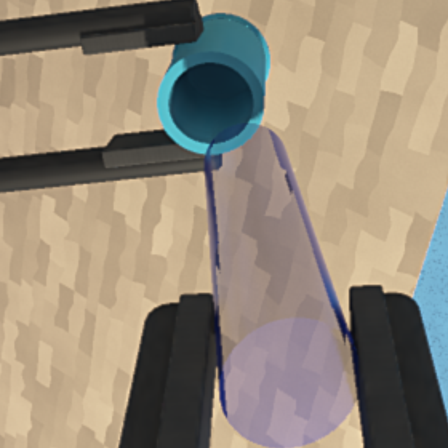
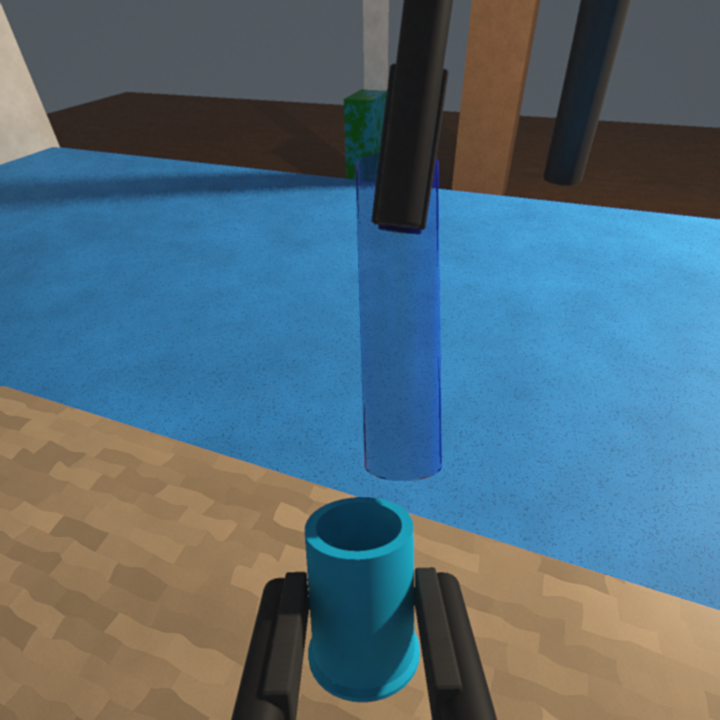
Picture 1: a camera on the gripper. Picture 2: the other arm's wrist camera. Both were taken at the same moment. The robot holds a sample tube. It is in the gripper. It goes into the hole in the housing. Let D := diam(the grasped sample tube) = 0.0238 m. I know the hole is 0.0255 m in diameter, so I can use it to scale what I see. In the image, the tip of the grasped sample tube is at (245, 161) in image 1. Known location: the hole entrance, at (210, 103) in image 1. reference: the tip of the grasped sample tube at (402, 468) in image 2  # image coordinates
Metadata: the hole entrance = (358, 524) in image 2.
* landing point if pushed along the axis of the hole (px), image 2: (403, 506)
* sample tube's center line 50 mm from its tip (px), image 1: (264, 254)
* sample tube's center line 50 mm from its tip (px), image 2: (399, 305)

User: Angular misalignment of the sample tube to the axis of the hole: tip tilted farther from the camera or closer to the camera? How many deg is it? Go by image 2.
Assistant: closer, 7 degrees
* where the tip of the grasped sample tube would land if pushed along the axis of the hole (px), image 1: (247, 143)
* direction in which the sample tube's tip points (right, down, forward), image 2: [0.03, 0.99, 0.10]

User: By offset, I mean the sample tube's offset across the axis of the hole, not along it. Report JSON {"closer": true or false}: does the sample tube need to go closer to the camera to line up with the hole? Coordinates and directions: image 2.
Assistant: {"closer": true}
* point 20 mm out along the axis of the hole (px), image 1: (204, 128)

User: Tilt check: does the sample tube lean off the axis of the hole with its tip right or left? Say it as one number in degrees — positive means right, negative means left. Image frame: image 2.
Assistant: 0
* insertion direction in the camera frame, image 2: [0.03, 0.97, 0.22]
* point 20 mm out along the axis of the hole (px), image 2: (356, 461)

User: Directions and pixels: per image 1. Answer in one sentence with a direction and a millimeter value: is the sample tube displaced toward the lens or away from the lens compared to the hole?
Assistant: It is displaced 10.7 mm away from the lens.

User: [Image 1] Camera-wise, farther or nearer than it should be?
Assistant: Farther

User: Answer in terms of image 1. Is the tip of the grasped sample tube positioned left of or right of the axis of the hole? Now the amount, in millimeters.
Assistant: right, 12.7 mm

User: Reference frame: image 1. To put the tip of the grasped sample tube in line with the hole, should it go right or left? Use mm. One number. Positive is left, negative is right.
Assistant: 12.7
